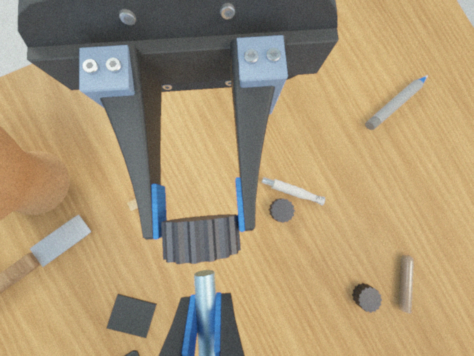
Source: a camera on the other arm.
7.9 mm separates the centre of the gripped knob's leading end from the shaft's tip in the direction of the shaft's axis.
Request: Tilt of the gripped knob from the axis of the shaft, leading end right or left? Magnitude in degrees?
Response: 0°
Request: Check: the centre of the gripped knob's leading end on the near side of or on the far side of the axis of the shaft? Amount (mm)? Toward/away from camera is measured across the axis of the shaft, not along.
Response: 0 mm
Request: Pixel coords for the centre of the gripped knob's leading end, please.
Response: (203, 252)
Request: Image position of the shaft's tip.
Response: (204, 273)
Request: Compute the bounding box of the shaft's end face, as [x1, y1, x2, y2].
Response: [194, 269, 214, 276]
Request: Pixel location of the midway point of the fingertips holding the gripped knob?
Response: (201, 233)
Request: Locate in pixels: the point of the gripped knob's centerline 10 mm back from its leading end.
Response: (201, 227)
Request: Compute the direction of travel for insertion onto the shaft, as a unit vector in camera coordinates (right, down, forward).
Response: [0.08, 0.99, -0.11]
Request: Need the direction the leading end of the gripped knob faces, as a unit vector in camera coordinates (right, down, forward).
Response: [0.08, 0.99, -0.11]
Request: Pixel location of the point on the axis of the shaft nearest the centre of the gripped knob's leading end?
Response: (203, 252)
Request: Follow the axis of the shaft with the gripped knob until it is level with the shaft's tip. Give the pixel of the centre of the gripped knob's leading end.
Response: (204, 273)
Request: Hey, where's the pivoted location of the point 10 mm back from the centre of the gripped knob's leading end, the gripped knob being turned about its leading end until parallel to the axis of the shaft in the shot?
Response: (201, 227)
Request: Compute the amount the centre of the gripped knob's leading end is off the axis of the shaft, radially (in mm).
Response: 0 mm
